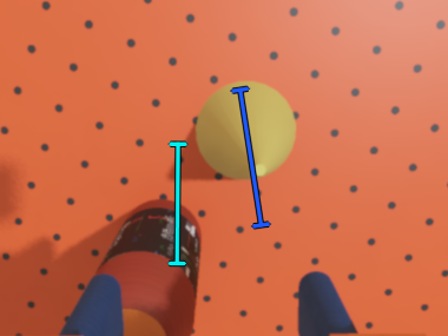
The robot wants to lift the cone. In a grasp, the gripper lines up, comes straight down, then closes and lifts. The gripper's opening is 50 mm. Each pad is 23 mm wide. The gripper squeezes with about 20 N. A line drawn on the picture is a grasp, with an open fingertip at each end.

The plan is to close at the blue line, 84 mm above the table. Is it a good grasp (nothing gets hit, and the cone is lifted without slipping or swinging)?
Yes.
